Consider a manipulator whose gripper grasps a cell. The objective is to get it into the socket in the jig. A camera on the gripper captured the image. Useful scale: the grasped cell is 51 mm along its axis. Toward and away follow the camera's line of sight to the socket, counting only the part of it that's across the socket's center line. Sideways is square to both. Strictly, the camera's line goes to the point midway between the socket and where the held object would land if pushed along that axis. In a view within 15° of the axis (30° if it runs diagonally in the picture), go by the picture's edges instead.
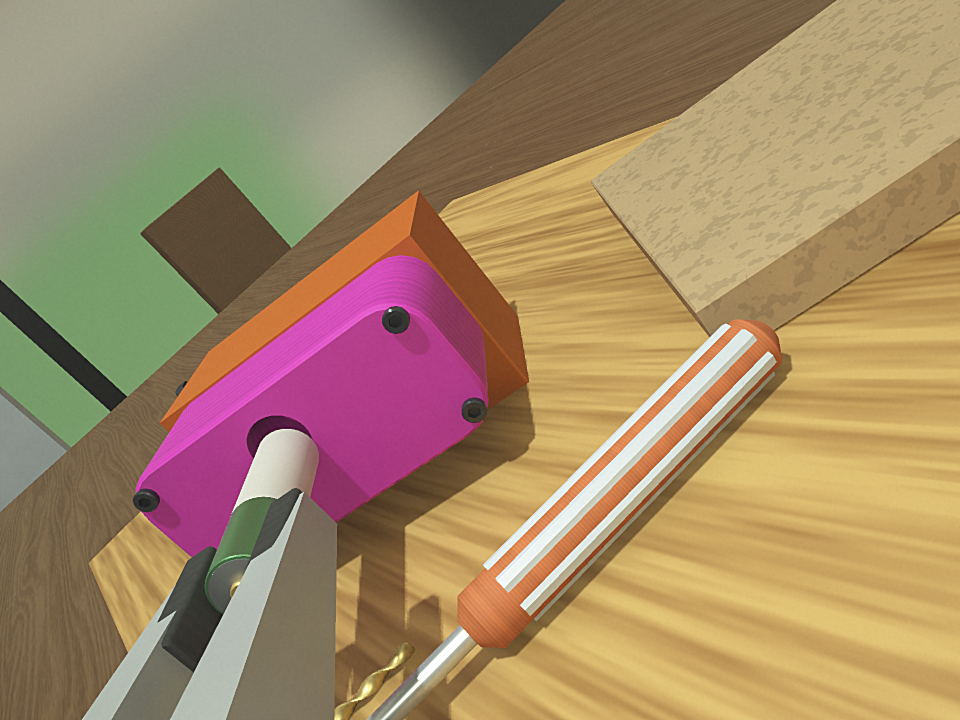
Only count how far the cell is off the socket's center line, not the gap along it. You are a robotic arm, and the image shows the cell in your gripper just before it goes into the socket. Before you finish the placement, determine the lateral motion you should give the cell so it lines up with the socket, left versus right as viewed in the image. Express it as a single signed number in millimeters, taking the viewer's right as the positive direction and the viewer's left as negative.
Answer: -2.8 mm

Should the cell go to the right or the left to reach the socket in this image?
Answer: The left

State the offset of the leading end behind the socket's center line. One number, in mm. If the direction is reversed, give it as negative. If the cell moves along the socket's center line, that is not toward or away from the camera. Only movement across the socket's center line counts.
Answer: 1.7

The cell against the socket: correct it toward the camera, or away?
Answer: toward the camera

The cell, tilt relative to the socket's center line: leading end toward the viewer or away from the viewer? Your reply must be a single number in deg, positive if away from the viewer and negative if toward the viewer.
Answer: 5

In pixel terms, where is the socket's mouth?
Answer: (280, 444)

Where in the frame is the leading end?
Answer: (288, 455)

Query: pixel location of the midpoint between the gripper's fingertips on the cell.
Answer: (261, 543)

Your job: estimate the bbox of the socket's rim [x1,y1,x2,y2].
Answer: [246, 415, 313, 471]

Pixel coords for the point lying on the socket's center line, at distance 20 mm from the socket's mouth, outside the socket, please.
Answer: (260, 493)

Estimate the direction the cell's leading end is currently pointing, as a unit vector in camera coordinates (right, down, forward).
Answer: [-0.07, -0.36, 0.93]

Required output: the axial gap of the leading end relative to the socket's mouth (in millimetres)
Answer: 0.7

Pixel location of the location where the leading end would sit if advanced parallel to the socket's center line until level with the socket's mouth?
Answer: (289, 453)
